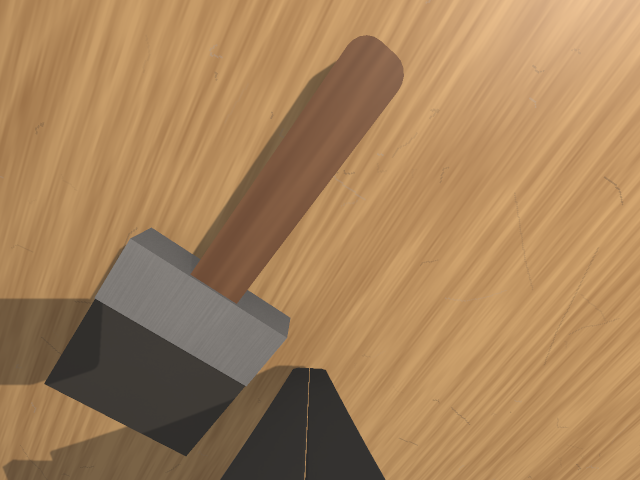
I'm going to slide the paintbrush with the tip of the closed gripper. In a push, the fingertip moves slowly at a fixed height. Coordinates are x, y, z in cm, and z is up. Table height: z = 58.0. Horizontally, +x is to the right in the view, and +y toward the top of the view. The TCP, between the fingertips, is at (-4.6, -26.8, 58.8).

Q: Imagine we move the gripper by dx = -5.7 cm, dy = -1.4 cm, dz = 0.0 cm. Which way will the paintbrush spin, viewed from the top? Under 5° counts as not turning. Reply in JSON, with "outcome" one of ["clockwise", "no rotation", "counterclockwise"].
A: {"outcome": "clockwise"}

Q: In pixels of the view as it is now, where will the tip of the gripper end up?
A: (165, 401)

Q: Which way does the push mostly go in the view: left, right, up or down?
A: left

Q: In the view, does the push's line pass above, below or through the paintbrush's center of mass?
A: Below it

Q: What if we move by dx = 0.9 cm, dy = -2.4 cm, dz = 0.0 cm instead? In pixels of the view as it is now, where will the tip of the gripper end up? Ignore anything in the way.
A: (331, 421)

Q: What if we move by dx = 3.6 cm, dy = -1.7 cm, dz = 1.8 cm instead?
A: (413, 450)

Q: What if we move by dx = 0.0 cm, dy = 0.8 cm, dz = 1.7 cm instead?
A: (307, 389)
